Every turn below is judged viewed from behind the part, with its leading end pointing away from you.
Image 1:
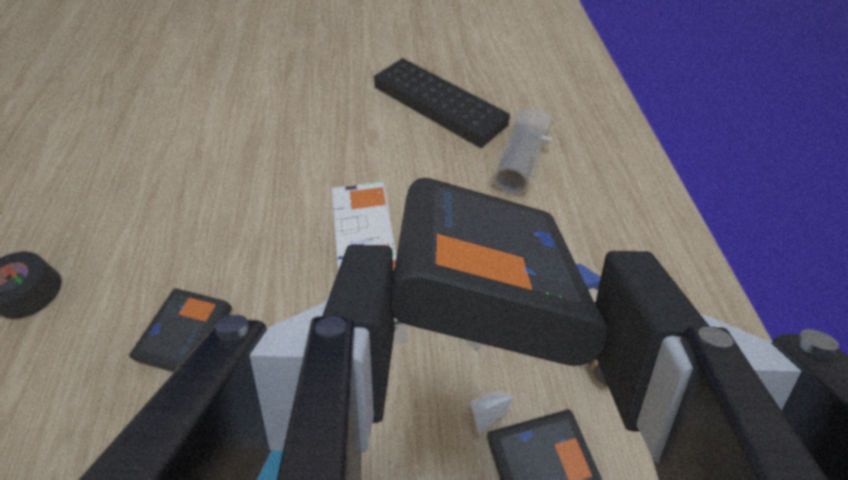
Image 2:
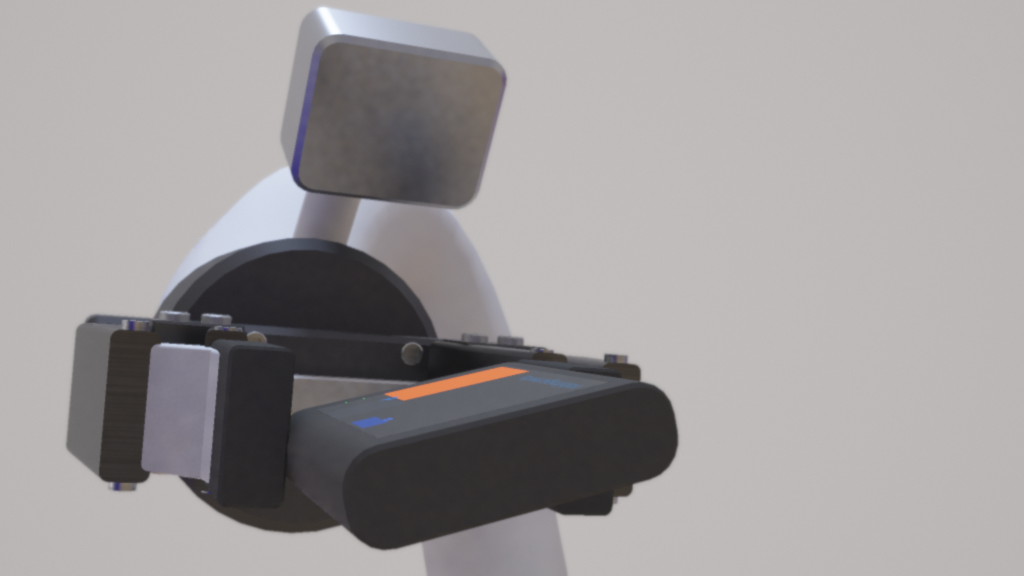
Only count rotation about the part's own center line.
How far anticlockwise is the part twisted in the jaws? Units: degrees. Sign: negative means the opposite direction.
-16
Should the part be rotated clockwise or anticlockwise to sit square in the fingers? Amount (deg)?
Anticlockwise, 16°
